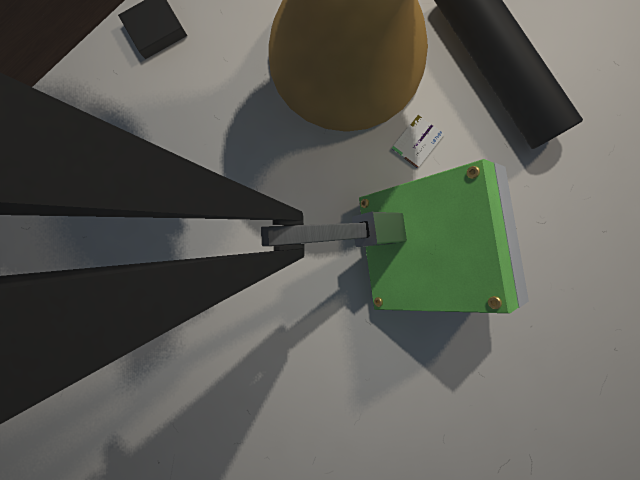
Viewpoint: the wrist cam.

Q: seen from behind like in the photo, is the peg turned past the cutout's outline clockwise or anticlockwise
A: clockwise

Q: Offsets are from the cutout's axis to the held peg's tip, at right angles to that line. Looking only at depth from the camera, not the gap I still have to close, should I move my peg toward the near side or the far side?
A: Toward the near side.

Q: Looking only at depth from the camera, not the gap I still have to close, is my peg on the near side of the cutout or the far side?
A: It's on the far side.

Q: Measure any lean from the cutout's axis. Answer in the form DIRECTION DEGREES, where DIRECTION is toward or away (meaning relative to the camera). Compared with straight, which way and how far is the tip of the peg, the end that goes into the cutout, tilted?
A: toward 2

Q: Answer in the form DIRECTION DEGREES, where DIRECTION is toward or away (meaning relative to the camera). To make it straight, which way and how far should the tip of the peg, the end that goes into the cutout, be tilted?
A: away 2

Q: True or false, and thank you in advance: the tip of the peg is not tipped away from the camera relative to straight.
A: True
